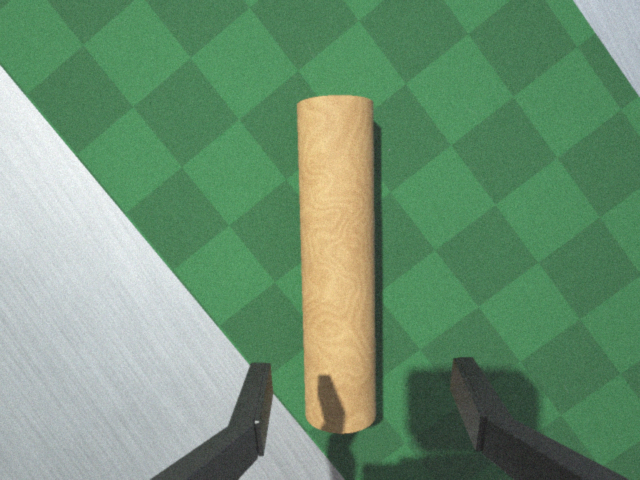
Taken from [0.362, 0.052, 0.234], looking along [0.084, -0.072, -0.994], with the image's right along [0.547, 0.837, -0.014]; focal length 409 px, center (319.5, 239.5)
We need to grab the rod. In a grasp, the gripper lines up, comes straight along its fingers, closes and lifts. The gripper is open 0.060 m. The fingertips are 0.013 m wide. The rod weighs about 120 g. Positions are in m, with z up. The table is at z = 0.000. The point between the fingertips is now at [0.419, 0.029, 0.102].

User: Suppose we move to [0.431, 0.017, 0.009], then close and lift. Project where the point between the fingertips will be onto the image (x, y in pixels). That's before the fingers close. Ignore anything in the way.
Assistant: [341, 330]

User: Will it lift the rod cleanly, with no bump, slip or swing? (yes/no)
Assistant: yes
